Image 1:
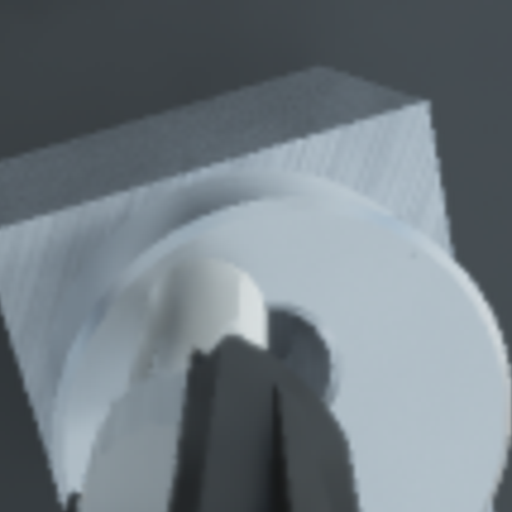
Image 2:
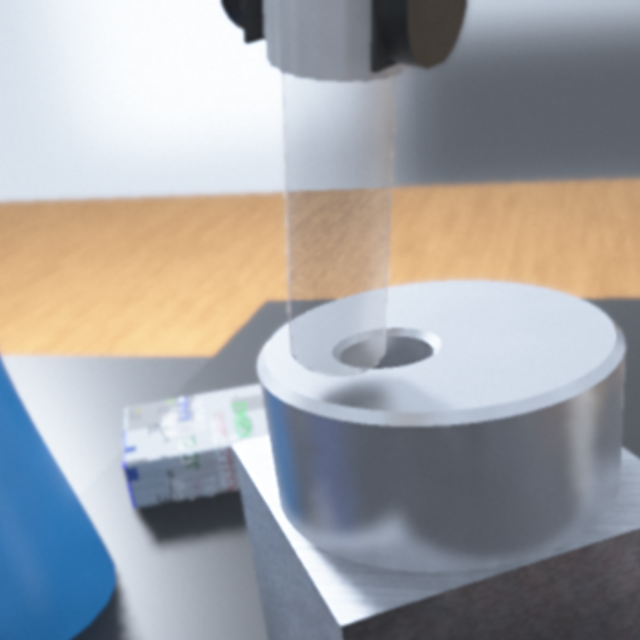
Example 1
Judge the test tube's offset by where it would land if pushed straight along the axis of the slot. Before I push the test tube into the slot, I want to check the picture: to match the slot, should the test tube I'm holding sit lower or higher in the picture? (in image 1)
lower

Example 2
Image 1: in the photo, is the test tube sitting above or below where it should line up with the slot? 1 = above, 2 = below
1

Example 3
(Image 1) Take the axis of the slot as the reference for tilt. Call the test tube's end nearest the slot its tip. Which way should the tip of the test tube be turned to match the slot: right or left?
Left

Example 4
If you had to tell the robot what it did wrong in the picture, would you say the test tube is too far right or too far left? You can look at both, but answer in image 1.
I'd say it's too far left.

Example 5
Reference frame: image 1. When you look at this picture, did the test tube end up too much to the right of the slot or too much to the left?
left

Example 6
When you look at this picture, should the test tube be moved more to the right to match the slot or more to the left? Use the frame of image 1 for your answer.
right

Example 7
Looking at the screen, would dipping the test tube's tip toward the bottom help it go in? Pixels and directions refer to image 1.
Yes

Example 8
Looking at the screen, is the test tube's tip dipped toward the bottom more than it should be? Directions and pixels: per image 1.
No

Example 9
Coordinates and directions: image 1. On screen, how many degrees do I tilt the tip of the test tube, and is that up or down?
6°, down
